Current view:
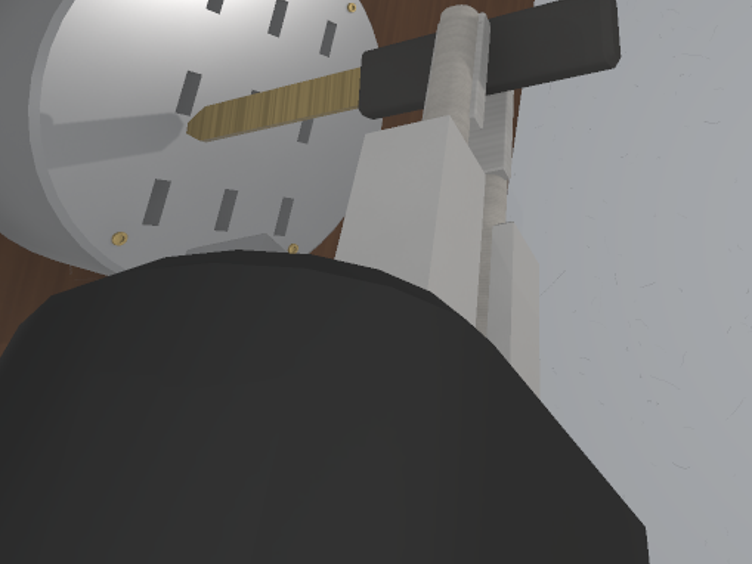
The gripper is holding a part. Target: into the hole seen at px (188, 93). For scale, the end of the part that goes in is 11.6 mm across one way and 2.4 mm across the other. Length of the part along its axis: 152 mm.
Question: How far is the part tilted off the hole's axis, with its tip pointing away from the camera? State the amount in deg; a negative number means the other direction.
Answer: -3
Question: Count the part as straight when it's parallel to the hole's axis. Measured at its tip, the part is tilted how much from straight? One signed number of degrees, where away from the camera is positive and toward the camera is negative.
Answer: -3°
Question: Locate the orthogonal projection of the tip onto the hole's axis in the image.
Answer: [193, 93]
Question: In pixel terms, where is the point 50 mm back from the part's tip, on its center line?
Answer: [301, 101]
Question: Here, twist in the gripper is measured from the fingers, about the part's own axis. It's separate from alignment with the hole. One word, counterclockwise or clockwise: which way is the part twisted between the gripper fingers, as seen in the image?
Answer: counterclockwise
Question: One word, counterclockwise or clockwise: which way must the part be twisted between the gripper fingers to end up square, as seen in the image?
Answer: clockwise
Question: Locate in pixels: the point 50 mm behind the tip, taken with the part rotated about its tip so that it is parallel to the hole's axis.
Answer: [294, 139]
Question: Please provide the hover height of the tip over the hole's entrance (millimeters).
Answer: 2 mm
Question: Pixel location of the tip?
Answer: [188, 128]
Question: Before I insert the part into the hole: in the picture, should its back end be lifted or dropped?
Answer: Dropped
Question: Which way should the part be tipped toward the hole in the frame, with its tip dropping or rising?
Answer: rising
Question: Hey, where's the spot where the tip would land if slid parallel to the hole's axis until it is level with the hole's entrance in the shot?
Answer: [184, 127]
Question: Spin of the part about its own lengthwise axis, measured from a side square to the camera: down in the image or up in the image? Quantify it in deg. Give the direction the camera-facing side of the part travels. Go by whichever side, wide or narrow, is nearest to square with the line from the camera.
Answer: up, 26 degrees
